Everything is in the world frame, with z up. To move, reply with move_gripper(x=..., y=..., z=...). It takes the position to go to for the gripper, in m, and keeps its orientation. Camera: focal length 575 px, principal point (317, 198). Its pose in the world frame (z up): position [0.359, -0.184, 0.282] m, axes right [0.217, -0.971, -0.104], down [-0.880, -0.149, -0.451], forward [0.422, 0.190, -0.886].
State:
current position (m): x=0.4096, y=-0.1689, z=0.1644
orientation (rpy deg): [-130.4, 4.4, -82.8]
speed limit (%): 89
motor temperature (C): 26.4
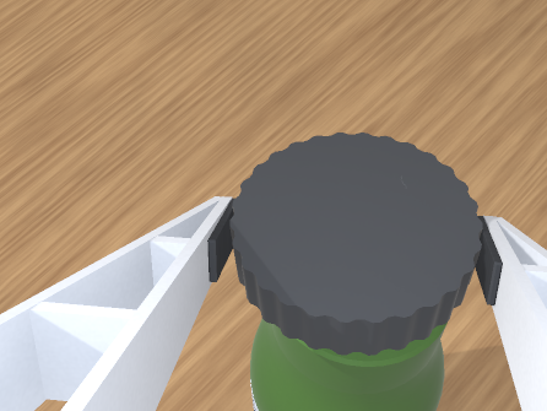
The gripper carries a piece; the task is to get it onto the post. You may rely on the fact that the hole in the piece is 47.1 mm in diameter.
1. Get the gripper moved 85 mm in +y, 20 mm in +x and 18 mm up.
move_gripper(x=0.4296, y=-0.0839, z=0.1824)

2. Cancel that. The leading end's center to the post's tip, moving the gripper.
move_gripper(x=0.4083, y=-0.1707, z=0.1495)
